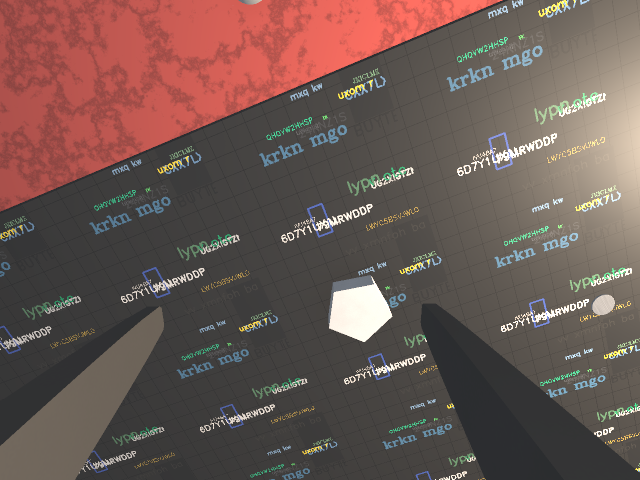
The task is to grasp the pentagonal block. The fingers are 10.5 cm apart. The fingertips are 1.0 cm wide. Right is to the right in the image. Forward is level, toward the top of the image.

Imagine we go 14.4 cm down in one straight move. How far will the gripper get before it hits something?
All the way
